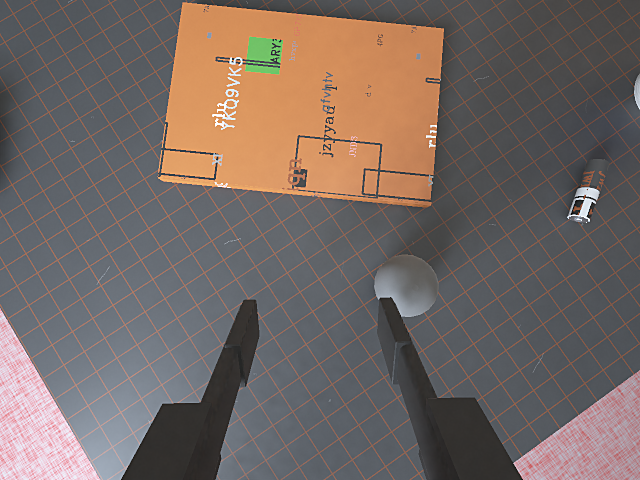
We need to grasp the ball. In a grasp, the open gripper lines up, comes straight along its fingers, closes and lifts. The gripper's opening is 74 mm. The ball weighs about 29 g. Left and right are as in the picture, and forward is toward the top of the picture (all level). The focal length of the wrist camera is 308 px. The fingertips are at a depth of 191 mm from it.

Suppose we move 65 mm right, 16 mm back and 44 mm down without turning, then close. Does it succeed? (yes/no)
no

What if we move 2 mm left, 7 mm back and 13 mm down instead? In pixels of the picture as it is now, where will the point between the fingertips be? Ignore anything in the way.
[315, 324]

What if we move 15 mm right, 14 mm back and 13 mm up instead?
[343, 345]

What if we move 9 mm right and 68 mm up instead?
[341, 346]

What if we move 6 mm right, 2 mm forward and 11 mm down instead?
[327, 311]

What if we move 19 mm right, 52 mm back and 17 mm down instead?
[346, 392]

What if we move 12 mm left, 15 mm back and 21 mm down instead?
[301, 333]

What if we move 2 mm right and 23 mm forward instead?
[321, 279]
